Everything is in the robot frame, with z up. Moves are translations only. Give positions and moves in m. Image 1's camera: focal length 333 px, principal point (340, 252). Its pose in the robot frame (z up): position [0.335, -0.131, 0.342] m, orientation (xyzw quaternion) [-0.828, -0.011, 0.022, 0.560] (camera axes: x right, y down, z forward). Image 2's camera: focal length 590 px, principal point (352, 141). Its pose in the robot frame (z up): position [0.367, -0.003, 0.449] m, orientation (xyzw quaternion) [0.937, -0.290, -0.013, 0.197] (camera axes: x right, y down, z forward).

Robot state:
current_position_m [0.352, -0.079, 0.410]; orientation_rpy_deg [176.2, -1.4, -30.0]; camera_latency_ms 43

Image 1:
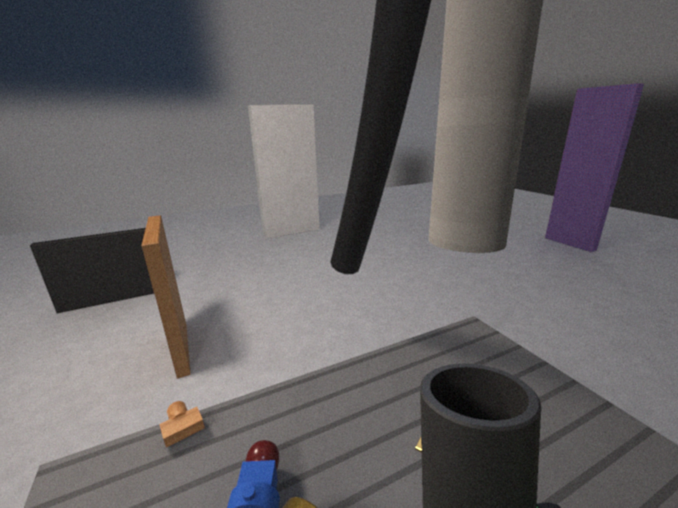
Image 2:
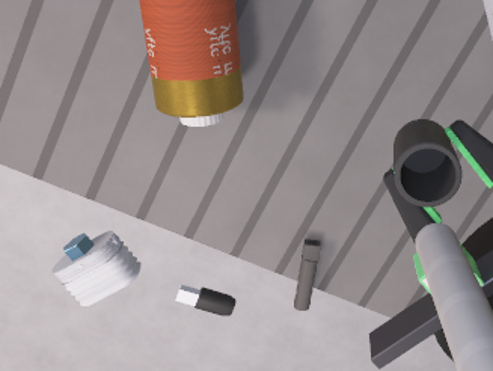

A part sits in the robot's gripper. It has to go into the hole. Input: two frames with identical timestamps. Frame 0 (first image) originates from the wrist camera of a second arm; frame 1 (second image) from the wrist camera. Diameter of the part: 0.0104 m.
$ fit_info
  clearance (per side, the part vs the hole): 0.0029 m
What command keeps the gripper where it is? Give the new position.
[0.352, -0.079, 0.410]
